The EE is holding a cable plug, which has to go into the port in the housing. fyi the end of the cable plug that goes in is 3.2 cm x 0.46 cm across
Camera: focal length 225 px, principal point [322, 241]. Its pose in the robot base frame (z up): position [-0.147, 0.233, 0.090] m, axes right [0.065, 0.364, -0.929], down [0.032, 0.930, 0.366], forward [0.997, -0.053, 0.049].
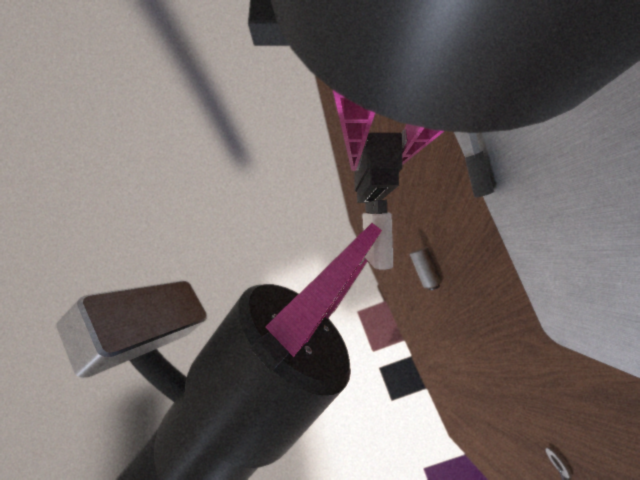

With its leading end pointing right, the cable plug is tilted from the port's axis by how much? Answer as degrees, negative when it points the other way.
-2

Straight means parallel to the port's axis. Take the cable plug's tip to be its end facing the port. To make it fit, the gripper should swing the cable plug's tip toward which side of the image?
Right

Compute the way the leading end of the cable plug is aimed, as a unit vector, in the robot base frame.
[-0.18, -0.94, -0.29]

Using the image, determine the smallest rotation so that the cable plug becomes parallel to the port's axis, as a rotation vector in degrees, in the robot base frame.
[4, -4, 10]

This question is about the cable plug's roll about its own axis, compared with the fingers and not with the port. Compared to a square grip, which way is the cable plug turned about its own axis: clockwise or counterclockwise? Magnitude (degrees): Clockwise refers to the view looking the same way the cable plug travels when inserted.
17° clockwise

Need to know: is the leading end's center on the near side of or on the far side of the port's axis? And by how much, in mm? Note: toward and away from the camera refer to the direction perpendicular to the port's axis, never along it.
Can't tell exactly from this view: somewhere between 4 mm to the near side and 6 mm to the far side. A closer look or another angle would help.

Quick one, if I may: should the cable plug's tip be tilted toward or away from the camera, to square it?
Away

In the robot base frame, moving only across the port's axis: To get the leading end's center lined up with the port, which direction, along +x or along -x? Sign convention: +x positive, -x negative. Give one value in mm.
0

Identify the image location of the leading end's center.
[374, 201]

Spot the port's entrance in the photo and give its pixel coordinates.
[374, 195]

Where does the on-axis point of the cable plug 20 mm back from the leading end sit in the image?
[376, 236]

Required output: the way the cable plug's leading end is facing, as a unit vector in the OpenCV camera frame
[-0.08, -0.99, -0.15]

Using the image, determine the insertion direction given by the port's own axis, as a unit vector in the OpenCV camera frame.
[0.00, -1.00, 0.03]

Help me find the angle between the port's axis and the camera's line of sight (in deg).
77

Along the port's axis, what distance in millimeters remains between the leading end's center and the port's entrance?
3 mm

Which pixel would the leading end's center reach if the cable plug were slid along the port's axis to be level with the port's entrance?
[374, 195]

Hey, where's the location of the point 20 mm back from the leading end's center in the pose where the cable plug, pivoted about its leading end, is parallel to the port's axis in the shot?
[375, 237]
